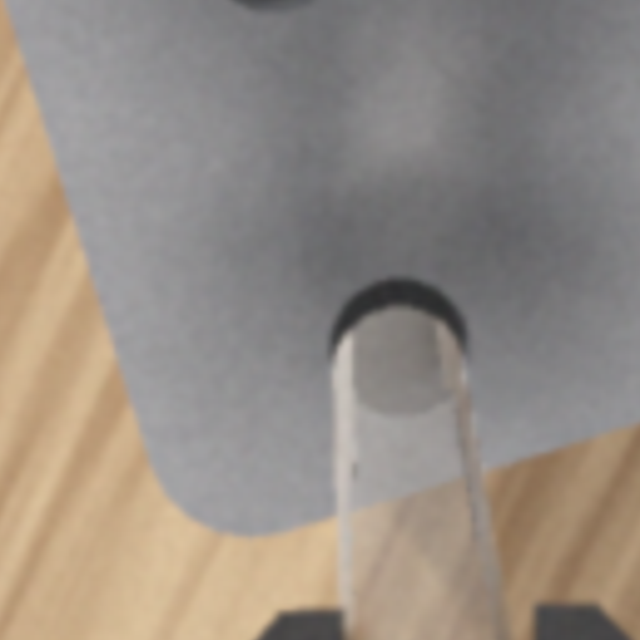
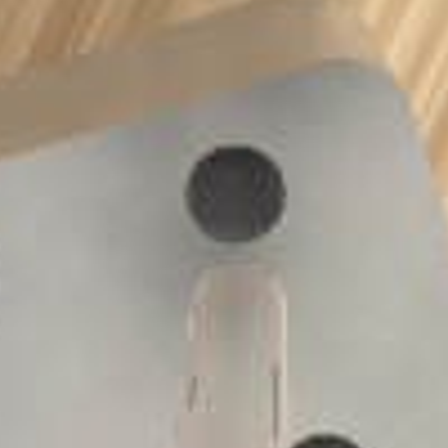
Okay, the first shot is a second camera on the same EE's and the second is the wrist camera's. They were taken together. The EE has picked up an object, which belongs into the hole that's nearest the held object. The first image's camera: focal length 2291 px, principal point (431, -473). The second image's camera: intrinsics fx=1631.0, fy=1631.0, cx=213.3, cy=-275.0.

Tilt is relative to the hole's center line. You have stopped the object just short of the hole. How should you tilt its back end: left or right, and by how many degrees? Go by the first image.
Left, 2.6°
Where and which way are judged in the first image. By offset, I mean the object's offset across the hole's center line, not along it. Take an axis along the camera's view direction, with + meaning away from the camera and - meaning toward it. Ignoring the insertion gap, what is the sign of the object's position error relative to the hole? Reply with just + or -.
-
